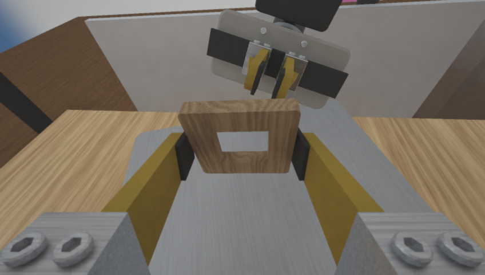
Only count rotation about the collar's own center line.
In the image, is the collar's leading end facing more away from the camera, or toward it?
away

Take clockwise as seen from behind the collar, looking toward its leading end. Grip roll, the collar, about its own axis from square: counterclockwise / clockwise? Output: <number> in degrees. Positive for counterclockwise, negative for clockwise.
5
